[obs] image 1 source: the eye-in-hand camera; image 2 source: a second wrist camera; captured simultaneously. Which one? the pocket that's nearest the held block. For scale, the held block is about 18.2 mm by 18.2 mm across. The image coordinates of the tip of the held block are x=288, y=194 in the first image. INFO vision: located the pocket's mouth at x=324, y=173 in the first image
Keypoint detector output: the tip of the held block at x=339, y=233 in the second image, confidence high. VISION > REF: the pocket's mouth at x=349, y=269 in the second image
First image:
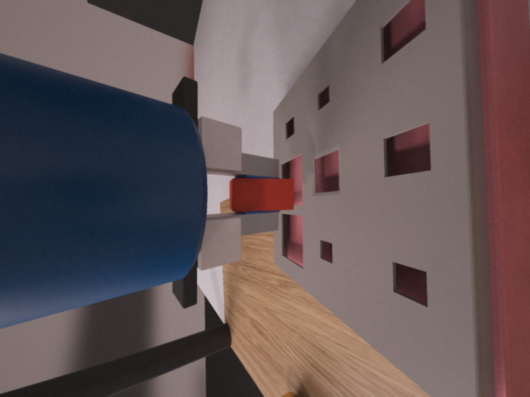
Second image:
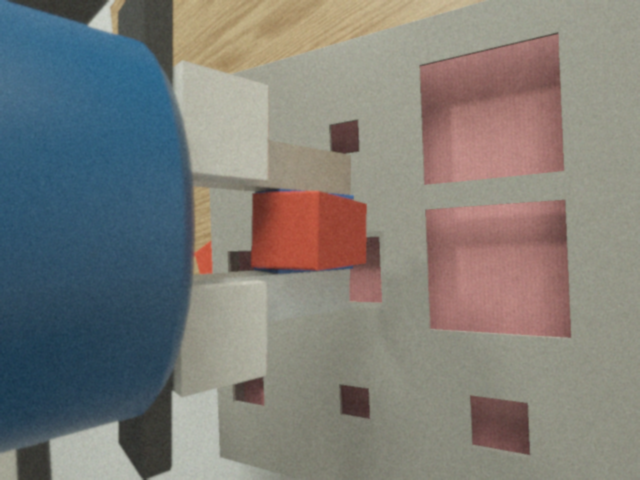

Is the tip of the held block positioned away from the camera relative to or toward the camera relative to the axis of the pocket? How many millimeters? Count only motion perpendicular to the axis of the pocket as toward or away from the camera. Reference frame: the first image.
Away, 5 mm

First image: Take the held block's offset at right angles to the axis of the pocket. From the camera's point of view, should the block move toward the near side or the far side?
Toward the near side.

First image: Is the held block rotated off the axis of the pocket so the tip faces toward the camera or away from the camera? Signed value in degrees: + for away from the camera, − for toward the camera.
-2

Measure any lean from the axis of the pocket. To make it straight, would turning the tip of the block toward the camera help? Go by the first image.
No

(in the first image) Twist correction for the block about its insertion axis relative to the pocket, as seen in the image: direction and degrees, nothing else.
counterclockwise 3°

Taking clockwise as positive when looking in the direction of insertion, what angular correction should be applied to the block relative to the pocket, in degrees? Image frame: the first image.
-3°
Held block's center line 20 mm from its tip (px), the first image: x=257, y=194
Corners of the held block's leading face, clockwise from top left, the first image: x=283, y=181, x=293, y=180, x=293, y=208, x=283, y=206
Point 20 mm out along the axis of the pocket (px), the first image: x=296, y=171
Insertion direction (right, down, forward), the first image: [0.95, 0.00, 0.31]
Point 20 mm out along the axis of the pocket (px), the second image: x=325, y=274
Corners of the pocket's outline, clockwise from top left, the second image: x=319, y=238, x=378, y=236, x=381, y=303, x=321, y=301
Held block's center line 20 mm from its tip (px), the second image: x=312, y=231
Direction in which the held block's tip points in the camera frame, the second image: [0.42, 0.00, 0.91]
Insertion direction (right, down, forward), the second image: [0.46, -0.01, 0.89]
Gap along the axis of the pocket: 23 mm
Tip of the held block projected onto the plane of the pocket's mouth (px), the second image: x=365, y=233
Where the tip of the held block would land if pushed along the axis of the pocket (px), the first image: x=318, y=194
